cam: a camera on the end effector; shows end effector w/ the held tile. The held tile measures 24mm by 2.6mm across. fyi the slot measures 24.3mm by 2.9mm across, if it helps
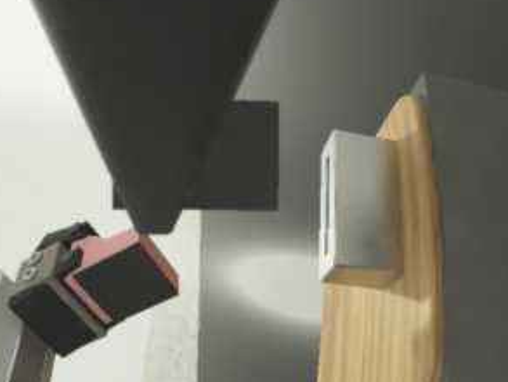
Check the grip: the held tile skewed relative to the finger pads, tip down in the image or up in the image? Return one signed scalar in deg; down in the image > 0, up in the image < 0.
0

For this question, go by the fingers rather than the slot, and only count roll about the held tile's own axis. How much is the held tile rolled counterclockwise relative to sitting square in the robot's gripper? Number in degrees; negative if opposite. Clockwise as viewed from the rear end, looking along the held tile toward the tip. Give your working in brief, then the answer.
Across its tip, its midline runs from [276, 210] to [278, 102]
Square in the fingers, that would run from [284, 205] to [271, 112]
So it's rolled about 31° clockwise
Answer: -31

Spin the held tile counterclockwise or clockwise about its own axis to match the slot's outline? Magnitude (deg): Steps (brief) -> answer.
Across its tip, its midline runs from [276, 210] to [278, 102]
Matched to the slot, that would run from [284, 205] to [271, 112]
So it's rolled about 31° clockwise
Answer: 31° counterclockwise

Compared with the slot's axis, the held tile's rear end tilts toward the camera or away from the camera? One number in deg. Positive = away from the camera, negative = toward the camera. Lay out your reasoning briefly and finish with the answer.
If it were straight, the held tile would be seen about 82° from end-on
It's seen about 76° from end-on
Its rear end leans 82 - 76 = 6° toward the camera, so its tip points away from the camera
Answer: -6

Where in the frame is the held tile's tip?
[277, 156]

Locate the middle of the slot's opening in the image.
[327, 203]

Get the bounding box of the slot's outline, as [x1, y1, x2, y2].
[324, 153, 329, 257]

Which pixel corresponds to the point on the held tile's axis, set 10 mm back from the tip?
[233, 155]

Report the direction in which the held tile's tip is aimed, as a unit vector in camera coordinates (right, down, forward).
[1.00, 0.00, 0.00]

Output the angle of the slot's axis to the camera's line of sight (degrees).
76

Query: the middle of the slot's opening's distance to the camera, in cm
11.2 cm

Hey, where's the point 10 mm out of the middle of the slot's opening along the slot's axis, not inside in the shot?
[283, 196]

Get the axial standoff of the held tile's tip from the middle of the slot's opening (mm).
12.1

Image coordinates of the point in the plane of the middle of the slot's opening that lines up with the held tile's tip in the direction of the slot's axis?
[330, 164]
